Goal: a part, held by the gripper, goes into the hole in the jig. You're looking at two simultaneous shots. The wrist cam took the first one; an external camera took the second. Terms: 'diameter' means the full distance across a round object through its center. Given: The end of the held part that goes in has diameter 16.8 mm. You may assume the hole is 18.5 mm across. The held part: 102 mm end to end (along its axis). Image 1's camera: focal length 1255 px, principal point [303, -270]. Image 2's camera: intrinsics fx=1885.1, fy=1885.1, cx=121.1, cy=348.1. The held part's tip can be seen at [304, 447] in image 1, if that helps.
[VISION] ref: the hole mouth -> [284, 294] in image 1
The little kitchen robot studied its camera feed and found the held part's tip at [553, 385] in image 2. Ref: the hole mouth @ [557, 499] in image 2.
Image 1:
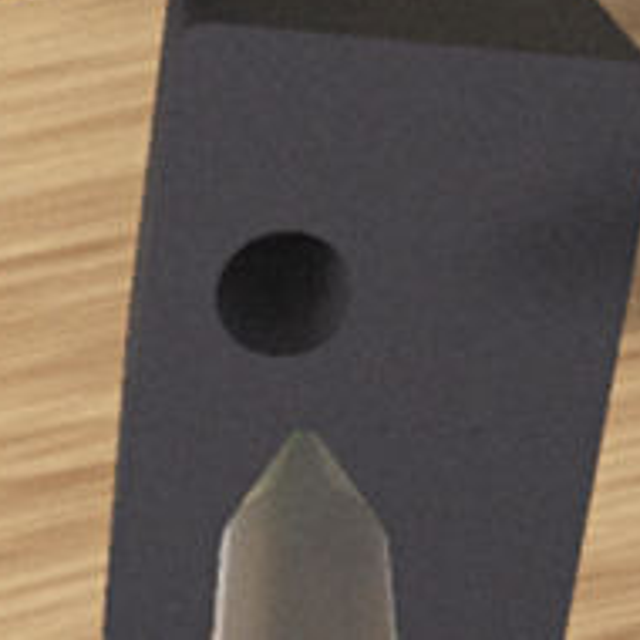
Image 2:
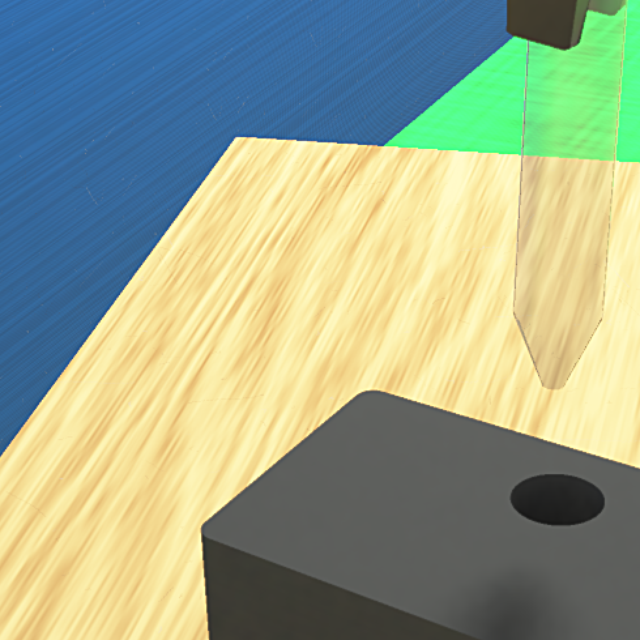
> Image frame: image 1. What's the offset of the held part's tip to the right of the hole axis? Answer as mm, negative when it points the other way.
0.2
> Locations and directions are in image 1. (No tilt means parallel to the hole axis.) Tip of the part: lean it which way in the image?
Left
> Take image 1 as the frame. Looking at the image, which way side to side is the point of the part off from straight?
Right
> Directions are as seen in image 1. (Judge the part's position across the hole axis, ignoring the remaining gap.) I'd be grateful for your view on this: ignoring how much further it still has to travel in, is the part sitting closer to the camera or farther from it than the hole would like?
farther
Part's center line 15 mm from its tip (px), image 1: [304, 555]
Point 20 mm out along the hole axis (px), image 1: [296, 396]
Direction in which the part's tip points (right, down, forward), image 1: [0.00, -0.16, 0.99]
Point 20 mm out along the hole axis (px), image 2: [560, 413]
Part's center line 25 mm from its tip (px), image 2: [561, 264]
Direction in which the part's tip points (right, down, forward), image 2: [0.04, 0.91, 0.42]
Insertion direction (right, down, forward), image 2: [0.08, 0.87, 0.49]
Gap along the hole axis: 26.3 mm
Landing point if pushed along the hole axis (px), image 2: [549, 498]
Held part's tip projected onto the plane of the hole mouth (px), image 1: [287, 305]
